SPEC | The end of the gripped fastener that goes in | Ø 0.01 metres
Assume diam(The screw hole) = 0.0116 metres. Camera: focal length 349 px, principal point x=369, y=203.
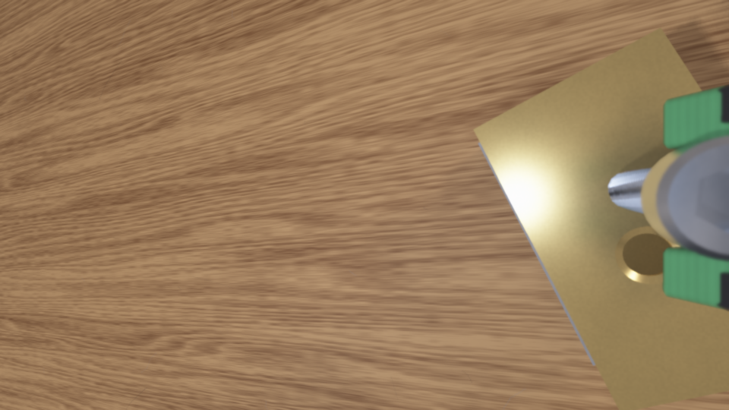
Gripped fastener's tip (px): x=630, y=189
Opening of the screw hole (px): x=649, y=255
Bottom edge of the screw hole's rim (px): x=649, y=276
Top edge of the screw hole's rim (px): x=649, y=233
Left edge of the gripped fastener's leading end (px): x=608, y=189
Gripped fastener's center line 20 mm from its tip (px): x=654, y=191
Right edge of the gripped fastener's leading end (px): x=654, y=189
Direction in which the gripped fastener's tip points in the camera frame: [0.43, -0.06, 0.90]
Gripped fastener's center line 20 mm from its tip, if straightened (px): x=660, y=186
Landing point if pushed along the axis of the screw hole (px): x=622, y=190
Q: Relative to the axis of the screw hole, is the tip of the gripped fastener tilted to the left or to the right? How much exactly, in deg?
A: 2.7 degrees right
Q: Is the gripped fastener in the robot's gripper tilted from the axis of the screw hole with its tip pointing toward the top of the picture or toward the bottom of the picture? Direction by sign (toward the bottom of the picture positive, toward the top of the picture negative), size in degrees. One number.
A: -2.7
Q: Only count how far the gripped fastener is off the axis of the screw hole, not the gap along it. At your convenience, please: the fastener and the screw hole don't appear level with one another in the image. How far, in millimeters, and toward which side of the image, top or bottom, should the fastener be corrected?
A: Toward the bottom, 18 mm
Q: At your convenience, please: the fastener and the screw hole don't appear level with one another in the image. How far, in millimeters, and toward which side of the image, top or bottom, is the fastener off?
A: Toward the top, 18 mm
